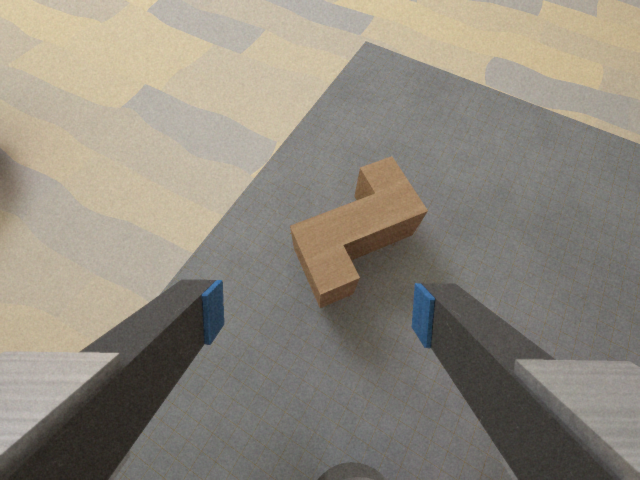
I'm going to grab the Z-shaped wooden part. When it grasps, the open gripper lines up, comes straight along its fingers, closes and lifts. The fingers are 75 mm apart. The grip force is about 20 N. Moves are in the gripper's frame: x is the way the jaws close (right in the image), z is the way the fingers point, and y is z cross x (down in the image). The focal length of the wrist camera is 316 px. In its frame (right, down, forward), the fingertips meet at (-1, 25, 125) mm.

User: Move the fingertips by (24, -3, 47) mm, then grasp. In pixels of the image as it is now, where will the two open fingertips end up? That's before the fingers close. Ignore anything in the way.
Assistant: (293, 264) and (431, 266)

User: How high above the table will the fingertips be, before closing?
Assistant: 13 mm

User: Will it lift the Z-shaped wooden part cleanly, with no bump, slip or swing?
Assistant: Yes.
